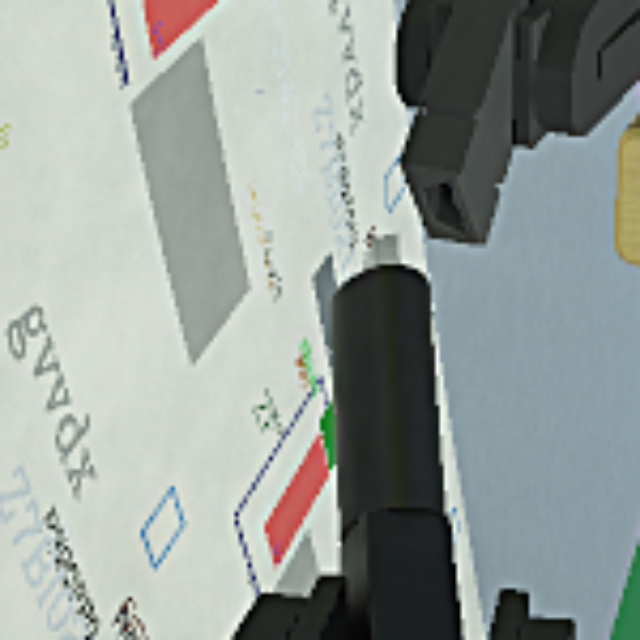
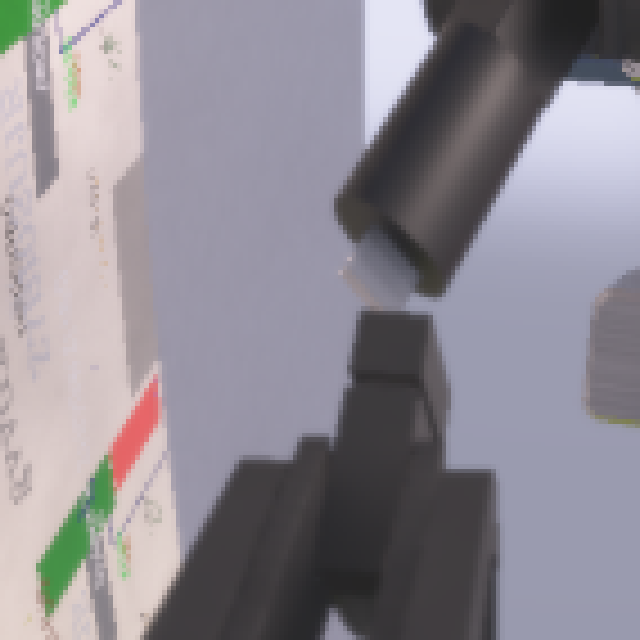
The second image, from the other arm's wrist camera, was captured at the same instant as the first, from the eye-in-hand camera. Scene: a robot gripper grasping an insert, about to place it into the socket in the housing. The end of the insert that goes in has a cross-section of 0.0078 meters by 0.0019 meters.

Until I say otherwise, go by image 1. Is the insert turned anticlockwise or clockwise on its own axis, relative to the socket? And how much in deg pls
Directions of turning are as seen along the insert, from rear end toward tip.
26° clockwise

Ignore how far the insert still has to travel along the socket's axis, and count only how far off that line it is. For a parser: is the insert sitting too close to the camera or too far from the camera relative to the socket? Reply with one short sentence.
It is too far from the camera.

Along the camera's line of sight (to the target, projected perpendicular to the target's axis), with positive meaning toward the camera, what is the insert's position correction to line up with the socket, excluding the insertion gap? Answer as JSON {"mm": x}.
{"mm": 2}

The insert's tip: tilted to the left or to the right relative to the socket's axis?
left

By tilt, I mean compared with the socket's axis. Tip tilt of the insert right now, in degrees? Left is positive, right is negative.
+18°
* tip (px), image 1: (378, 251)
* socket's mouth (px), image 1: (442, 209)
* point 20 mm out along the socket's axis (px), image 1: (380, 410)
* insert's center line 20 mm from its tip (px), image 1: (388, 463)
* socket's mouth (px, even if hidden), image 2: (407, 350)
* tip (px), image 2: (363, 293)
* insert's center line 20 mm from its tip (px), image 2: (464, 120)
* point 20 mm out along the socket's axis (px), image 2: (440, 160)
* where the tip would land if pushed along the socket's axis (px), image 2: (352, 346)
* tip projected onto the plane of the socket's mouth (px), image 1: (394, 201)
